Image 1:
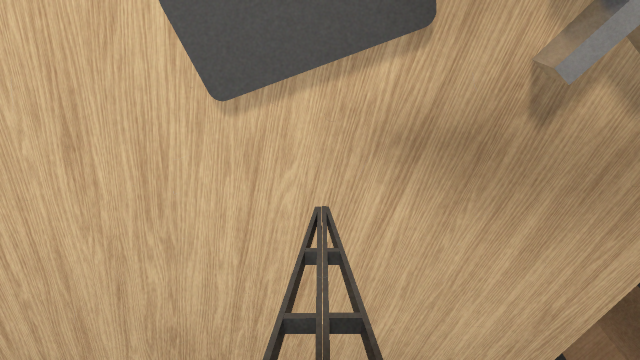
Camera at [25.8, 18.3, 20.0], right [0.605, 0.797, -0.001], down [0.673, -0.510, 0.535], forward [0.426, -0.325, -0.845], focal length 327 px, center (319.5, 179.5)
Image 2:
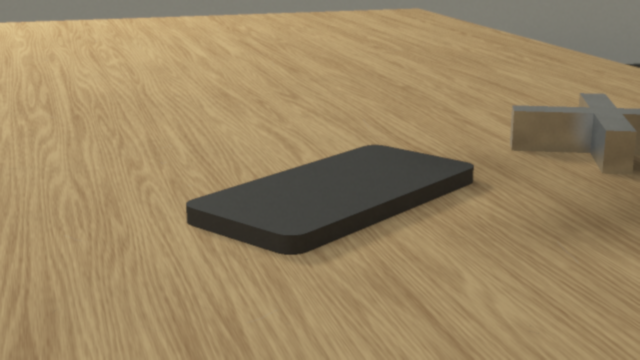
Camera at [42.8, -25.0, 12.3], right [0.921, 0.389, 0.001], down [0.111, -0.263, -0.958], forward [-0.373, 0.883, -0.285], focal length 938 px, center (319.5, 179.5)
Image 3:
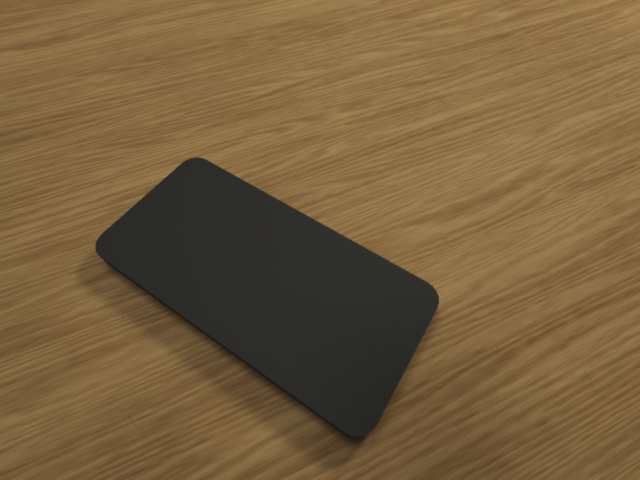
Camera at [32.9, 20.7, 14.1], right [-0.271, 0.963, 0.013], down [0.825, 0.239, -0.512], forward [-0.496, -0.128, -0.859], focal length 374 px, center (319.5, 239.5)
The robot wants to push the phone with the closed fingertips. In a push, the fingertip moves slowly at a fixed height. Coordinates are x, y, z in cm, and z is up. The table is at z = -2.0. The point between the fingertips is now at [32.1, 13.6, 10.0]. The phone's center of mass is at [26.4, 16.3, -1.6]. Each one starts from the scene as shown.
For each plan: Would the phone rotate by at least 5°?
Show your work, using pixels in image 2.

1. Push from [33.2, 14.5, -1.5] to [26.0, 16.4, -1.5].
Center of mass: [339, 191]
Path: [466, 218] to [333, 189]
The line of the push goes through the center of mass.
That leaves almost no lever to turn it.
Answer: No

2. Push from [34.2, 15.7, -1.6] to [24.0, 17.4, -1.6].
Center of mass: [339, 191]
Path: [492, 215] to [304, 180]
Looking along the push, its line passes 0.7 cm right of the center of mass.
Pushing on the right turns it counterclockwise.
Answer: Yes

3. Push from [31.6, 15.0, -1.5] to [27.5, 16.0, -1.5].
Center of mass: [339, 191]
Path: [434, 211] to [359, 194]
Looking along the push, its line passes 0.1 cm right of the center of mass.
That leaves almost no lever to turn it.
Answer: No
